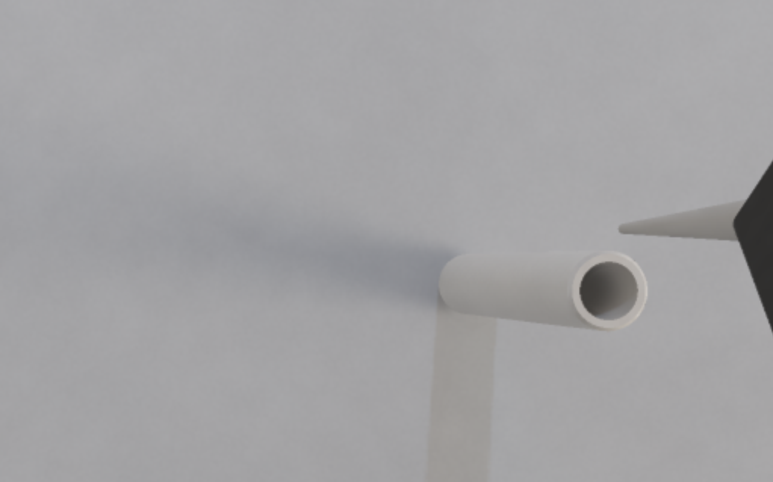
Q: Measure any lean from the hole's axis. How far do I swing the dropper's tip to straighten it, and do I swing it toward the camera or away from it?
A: 3°, toward the camera
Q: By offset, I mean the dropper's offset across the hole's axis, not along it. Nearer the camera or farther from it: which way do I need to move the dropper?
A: Farther from it.
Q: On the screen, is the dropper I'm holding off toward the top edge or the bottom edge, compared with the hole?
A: top
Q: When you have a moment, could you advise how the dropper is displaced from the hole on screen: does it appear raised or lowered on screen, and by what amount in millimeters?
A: Raised, 6.6 mm
